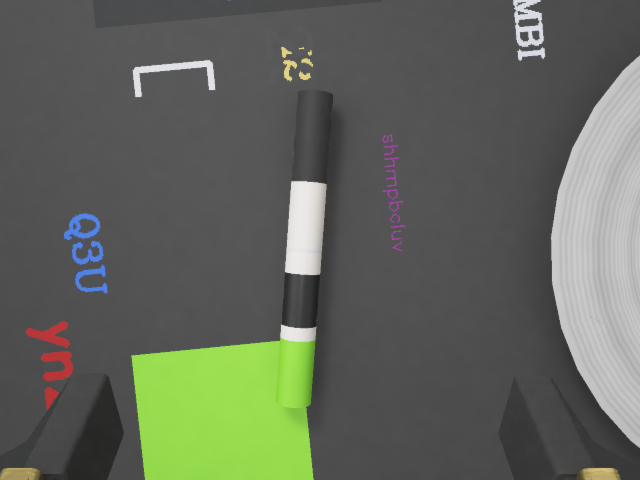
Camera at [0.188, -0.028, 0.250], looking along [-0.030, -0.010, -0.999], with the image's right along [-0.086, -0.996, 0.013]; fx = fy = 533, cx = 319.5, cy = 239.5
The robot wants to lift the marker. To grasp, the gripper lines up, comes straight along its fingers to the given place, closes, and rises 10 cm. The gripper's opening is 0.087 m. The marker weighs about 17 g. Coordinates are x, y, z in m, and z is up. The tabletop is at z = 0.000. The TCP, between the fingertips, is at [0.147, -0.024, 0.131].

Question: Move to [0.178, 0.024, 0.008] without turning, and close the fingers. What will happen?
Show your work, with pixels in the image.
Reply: Open fingertips: [103, 254] and [296, 255]
Their height above the table: 0.008 m
Way in: a finger hits the marker at [301, 290].
Answer: A finger hits the marker on the way in.

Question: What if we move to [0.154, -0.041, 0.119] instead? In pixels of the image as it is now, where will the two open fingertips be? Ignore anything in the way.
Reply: [198, 354] and [550, 355]

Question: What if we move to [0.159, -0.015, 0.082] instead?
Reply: [141, 316] and [417, 317]
